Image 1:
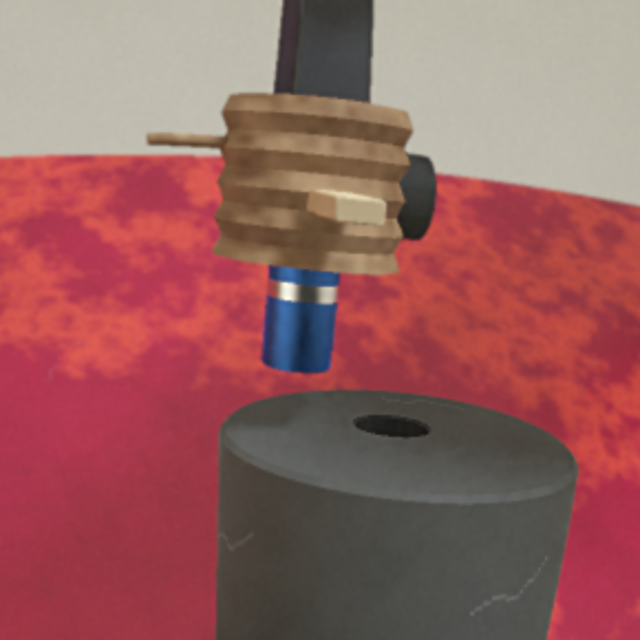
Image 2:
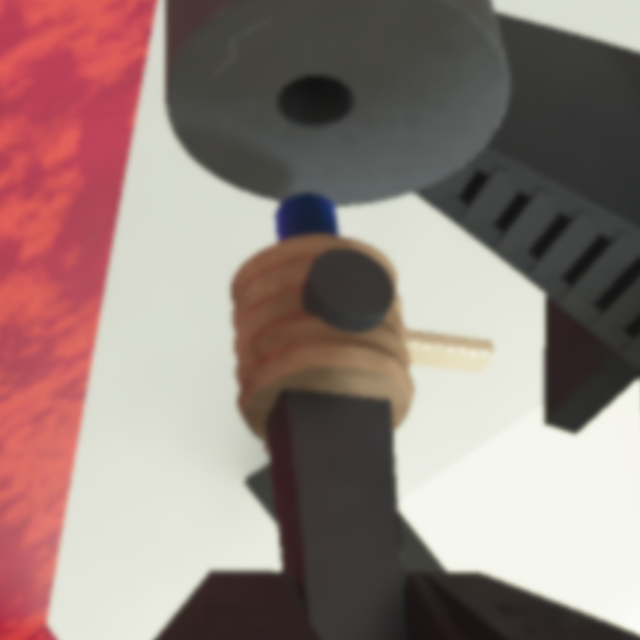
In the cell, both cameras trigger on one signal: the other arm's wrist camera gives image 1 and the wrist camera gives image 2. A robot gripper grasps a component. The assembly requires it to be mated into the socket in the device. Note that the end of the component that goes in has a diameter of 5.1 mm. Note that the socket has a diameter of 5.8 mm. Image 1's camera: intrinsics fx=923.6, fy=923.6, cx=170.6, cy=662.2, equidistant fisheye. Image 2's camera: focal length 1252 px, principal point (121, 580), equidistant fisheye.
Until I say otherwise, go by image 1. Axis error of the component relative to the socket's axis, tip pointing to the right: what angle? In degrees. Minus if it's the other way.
-3

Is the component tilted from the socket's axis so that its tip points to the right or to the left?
Left

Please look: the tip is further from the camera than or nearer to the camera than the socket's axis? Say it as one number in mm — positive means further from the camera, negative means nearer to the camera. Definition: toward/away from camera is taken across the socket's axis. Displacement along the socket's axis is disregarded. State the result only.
-3.1

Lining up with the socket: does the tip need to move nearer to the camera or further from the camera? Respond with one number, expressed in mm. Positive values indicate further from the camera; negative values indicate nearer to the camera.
+3.1

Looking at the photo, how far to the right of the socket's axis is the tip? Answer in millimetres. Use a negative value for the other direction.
-7.5

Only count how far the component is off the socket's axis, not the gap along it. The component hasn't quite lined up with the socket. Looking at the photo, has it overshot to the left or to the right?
It has overshot to the left.
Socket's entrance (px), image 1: (392, 425)
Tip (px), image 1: (295, 365)
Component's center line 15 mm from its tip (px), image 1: (314, 162)
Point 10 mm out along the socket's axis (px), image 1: (401, 298)
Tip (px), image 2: (305, 212)
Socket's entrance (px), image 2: (315, 101)
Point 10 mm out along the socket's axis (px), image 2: (324, 199)
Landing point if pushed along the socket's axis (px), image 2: (301, 167)
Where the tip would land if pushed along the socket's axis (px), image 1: (293, 428)

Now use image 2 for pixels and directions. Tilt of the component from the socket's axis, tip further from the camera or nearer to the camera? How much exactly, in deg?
3° further

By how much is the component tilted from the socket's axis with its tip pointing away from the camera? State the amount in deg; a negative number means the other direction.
+3
